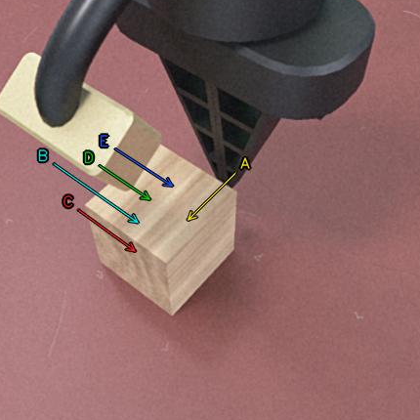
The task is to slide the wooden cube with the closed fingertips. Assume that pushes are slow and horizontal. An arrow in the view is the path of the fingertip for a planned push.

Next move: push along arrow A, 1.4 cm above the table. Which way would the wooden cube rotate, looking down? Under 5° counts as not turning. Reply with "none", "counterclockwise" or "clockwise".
none
